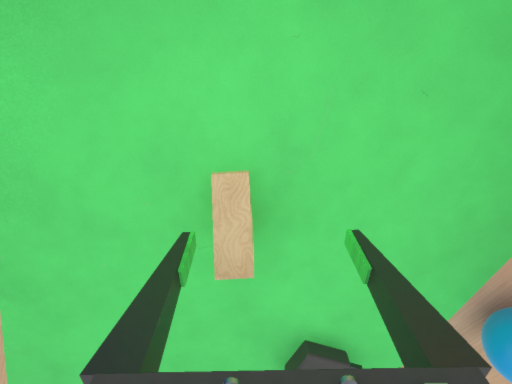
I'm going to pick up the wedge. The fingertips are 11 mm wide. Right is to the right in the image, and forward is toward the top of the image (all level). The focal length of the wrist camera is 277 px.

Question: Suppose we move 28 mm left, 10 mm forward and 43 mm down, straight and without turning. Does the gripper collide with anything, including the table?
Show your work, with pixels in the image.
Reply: Path of the gripper's tip: [270, 237] to [227, 189]
Height above the table: 23 mm to -20 mm
After 28 mm, a finger hits the table at [313, 201].
Answer: Yes

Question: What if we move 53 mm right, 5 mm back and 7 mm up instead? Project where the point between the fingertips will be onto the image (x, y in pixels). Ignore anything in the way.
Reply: [362, 251]
